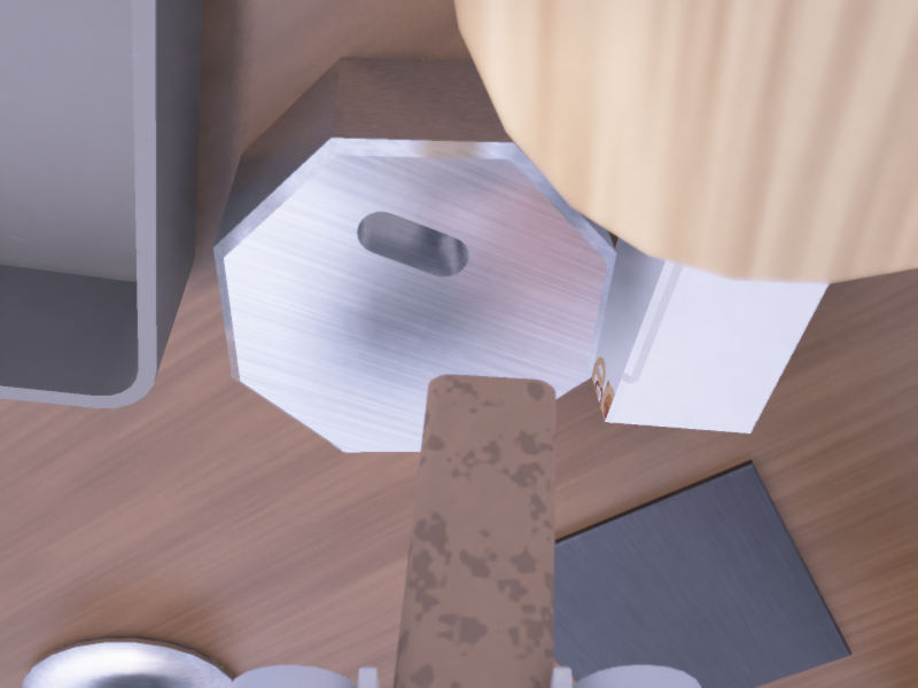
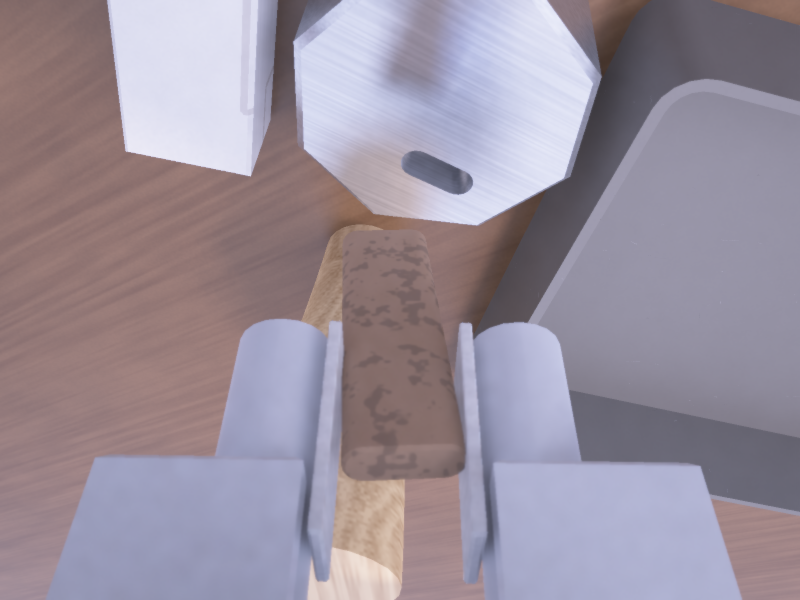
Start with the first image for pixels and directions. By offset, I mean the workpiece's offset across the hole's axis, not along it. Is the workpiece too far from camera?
Yes
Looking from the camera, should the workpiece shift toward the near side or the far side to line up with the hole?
Near side
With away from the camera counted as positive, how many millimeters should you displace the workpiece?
-4.6 mm
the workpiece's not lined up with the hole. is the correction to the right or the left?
to the left
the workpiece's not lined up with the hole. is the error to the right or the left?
to the right
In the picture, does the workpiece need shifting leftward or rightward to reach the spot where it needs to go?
It needs shifting leftward.
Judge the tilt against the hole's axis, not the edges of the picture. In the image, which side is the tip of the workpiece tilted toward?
Right
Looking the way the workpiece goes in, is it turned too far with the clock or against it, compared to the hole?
Against it
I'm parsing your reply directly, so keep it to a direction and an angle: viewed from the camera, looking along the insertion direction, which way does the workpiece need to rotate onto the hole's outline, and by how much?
clockwise 26°
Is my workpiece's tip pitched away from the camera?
No.
